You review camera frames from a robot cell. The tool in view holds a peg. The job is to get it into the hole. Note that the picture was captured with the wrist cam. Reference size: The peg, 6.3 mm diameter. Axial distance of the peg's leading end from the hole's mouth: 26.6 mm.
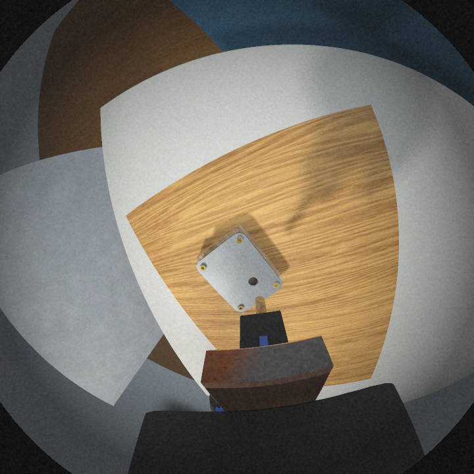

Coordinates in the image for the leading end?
[259, 300]

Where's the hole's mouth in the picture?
[253, 281]

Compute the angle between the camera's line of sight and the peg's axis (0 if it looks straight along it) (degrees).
29.8

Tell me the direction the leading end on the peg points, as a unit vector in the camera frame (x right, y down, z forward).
[0.05, -0.16, 0.99]

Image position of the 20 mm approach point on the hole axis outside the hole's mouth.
[254, 295]

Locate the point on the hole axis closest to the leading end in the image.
[255, 300]

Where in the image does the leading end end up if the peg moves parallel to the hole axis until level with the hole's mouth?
[257, 281]

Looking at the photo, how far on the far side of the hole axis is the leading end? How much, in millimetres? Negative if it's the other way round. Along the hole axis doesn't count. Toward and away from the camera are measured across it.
0

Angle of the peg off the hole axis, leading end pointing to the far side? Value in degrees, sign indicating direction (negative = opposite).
5.2

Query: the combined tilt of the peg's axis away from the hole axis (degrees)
5.2
